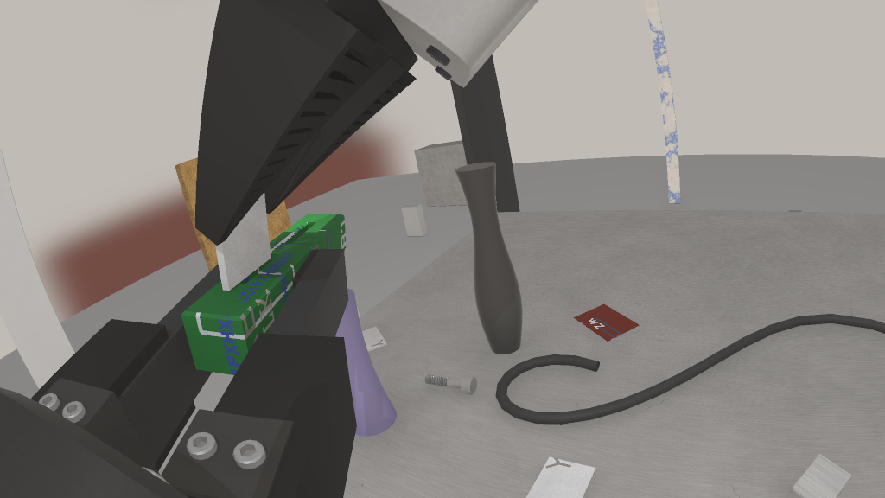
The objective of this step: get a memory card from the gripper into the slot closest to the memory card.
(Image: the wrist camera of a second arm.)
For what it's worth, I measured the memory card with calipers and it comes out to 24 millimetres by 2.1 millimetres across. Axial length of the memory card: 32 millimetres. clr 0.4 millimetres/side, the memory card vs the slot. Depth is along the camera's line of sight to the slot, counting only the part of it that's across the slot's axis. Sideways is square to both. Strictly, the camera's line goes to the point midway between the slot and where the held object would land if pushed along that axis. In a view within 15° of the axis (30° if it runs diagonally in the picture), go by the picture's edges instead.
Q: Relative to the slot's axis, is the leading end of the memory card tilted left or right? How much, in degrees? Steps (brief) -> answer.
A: Leading end at (248, 273)
10 mm back along its center line: (244, 238)
If it were straight, that would be at (244, 238)
The difference has a component of 0.0 px left
At about 3.64 px/mm, that's 0.0 / 3.64 = 0.0 mm
Its rear end leans asin(0.0 / 10) = 0° that way
Answer: 0°

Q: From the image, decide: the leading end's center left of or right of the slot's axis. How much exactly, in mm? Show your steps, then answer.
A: Leading end at (248, 273), slot at (258, 266)
Gap along the axis ≈ 0.5 mm
Pushed straight in, it lands at (249, 274)
Its miss has a component of 10.7 px left
Scale that way ≈ 3.45 px/mm
Offset = 10.7 / 3.45 = 3.1 mm
Answer: 3.1 mm left

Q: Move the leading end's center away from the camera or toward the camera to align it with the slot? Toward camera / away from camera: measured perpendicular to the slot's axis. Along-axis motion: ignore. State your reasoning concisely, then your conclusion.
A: Leading end at (248, 273), slot at (258, 266)
Gap along the axis ≈ 0.5 mm
Pushed straight in, it lands at (249, 274)
Its miss has a component of 7.2 px toward the camera
Scale that way ≈ 1.23 px/mm
Offset = 7.2 / 1.23 = 5.9 mm
Answer: away

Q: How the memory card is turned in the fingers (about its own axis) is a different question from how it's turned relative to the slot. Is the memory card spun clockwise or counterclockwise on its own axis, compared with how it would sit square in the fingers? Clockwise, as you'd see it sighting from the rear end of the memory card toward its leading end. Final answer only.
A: clockwise
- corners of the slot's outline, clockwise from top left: (234, 282), (271, 251), (279, 252), (243, 283)
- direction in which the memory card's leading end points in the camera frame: [-0.02, 0.95, 0.32]
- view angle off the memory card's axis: 70°
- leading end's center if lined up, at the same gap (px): (258, 264)
